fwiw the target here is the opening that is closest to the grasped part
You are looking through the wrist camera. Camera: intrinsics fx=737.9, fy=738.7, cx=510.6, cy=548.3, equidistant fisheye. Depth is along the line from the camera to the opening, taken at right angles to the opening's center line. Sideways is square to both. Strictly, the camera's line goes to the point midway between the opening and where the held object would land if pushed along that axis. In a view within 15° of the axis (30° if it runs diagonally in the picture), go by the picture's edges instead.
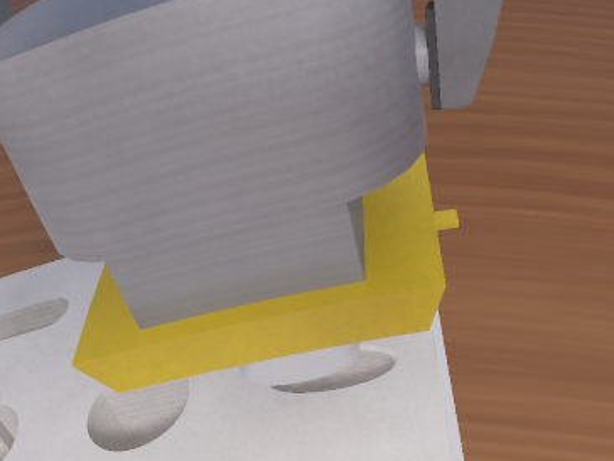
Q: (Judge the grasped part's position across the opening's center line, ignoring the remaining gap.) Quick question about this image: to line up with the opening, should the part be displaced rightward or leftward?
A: It should be displaced rightward.
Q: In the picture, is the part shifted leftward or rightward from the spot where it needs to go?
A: It's shifted leftward.
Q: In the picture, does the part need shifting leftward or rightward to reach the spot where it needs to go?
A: It needs shifting rightward.
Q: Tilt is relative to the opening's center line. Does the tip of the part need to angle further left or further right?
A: Further left
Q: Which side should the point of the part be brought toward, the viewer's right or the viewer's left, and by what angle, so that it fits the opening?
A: The viewer's left, 2°
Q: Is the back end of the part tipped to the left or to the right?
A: left
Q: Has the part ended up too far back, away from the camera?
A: No
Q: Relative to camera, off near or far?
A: Near
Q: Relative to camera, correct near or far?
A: Far
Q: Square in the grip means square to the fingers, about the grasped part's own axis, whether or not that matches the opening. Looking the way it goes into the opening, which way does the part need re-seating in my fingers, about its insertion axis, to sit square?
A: Clockwise
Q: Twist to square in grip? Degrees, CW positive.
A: +8°
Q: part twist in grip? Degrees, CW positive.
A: -8°
